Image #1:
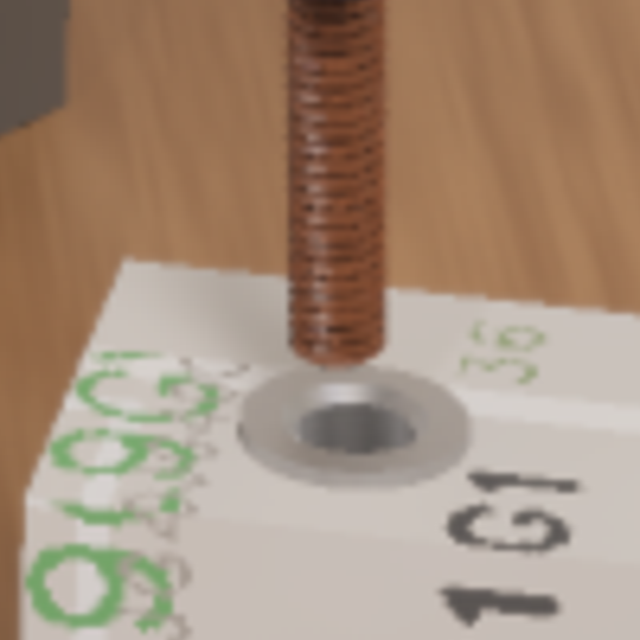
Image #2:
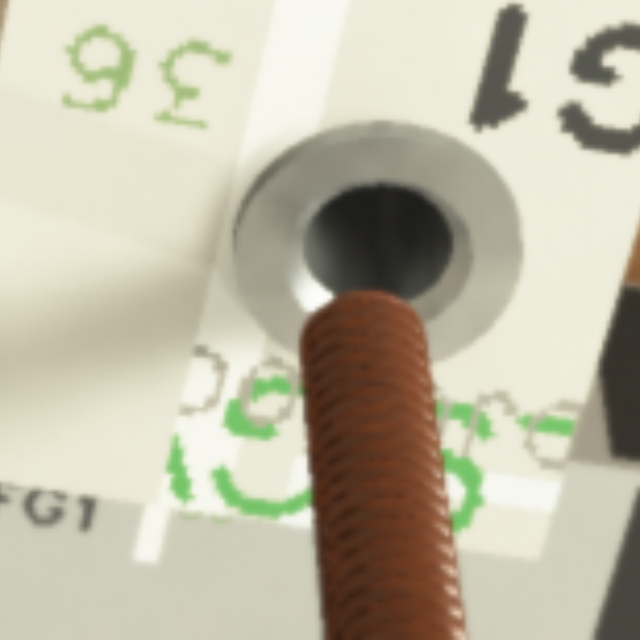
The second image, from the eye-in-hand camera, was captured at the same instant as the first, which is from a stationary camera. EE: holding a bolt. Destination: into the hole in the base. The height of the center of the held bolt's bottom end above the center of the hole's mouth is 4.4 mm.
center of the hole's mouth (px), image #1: (354, 417)
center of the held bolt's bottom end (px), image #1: (338, 345)
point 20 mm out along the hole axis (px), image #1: (368, 112)
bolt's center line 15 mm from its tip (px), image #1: (337, 121)
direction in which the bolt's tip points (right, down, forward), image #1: [-0.03, 0.86, 0.51]
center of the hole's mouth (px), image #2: (378, 257)
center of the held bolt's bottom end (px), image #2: (361, 337)
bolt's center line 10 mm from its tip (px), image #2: (379, 493)
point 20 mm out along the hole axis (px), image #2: (393, 558)
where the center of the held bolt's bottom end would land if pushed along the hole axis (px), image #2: (359, 277)
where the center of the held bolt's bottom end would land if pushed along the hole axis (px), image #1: (335, 410)

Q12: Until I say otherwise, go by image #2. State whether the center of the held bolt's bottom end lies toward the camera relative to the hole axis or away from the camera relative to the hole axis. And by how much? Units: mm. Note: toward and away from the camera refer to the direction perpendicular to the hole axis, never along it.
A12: 1 mm away

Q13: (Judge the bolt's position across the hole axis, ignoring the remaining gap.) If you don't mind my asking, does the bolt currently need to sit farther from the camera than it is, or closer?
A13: closer

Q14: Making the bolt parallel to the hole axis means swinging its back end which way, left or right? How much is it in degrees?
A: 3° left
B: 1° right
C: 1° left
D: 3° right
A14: A

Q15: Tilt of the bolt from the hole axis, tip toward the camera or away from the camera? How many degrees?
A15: 3° toward

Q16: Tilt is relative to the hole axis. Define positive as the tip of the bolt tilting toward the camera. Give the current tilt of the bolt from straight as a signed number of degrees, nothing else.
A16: 3
